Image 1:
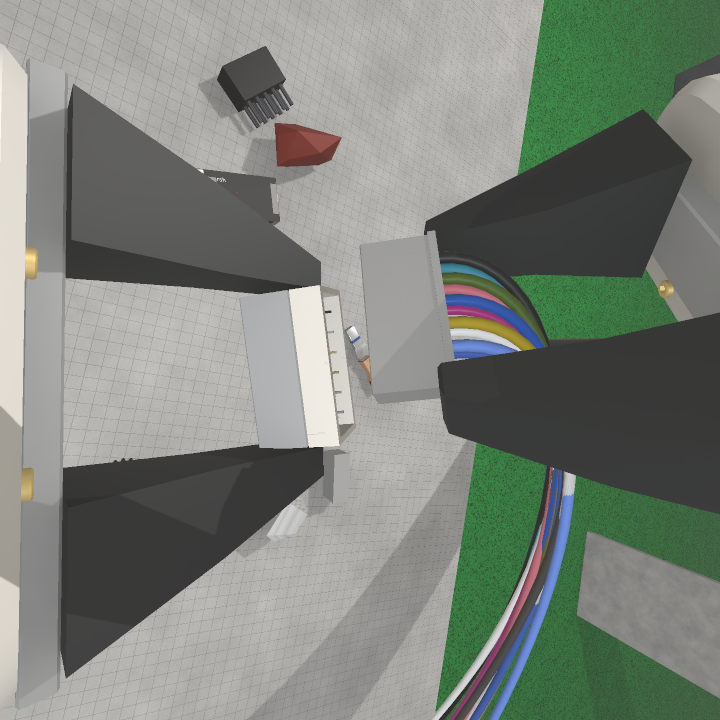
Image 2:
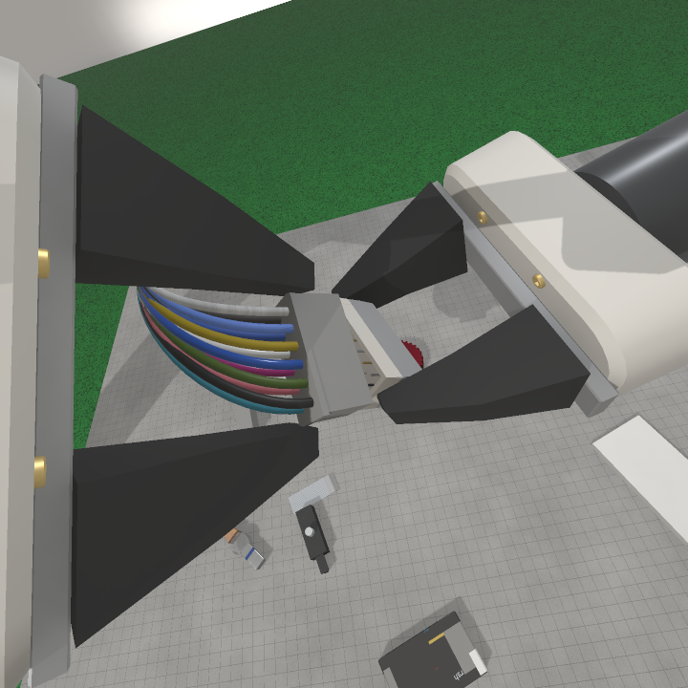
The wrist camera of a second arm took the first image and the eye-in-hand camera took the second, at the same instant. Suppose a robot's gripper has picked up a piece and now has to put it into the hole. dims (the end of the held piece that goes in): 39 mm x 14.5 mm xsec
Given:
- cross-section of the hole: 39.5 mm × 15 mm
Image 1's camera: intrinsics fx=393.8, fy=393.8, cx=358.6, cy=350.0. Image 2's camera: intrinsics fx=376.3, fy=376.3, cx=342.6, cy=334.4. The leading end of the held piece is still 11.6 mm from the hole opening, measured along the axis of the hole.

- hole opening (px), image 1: (339,362)
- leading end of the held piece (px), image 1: (368,325)
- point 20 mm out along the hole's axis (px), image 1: (408,355)
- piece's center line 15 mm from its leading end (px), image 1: (427,318)
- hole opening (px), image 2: (344,350)
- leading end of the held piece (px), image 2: (344,354)
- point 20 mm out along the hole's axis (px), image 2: (302,349)
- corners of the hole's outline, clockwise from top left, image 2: (331,302), (381,377), (359,403), (315,329)
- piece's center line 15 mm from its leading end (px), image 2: (306,357)
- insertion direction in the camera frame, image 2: [0.74, 0.04, 0.67]
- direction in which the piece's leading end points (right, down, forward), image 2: [0.80, -0.05, 0.60]
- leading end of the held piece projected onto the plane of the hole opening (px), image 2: (367,354)
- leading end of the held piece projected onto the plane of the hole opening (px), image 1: (326,330)
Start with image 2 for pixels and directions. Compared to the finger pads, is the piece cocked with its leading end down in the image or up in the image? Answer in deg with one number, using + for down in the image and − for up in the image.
-3
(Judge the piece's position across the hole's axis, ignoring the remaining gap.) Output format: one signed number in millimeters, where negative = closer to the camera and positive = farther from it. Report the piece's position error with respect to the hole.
-12
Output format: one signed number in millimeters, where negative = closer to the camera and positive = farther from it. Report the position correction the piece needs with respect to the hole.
12
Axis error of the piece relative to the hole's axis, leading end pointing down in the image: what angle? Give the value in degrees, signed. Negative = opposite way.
-5
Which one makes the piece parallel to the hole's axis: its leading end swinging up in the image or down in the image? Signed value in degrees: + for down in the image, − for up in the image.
5
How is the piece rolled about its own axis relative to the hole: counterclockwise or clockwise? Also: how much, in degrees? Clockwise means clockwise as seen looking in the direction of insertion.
clockwise, 20°
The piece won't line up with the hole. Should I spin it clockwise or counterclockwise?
Spin it 20° counterclockwise.
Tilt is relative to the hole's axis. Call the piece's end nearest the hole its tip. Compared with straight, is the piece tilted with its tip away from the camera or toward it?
It's tilted with its tip toward the camera.
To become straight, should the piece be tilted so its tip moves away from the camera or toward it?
It should be tilted so its tip moves away from the camera.
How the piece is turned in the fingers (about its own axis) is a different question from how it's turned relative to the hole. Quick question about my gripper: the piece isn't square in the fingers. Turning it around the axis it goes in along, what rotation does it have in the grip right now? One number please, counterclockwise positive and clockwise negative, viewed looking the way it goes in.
21°
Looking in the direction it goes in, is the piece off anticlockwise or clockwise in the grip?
anticlockwise
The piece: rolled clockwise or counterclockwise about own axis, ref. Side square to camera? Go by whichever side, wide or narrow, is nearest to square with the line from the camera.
counterclockwise
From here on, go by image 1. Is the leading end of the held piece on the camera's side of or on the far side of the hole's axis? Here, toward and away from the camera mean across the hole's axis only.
camera's side
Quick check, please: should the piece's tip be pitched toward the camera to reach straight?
No
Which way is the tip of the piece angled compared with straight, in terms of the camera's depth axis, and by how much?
Toward the camera, 7°
